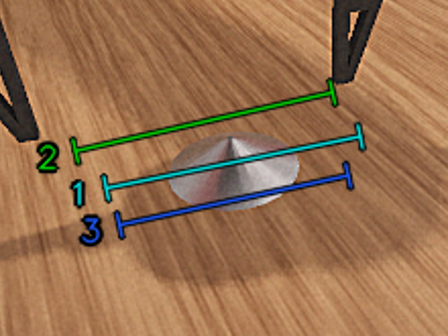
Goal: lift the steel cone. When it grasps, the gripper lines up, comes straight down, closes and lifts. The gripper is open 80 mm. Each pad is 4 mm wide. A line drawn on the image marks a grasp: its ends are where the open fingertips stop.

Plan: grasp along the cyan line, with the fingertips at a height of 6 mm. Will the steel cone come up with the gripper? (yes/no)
no
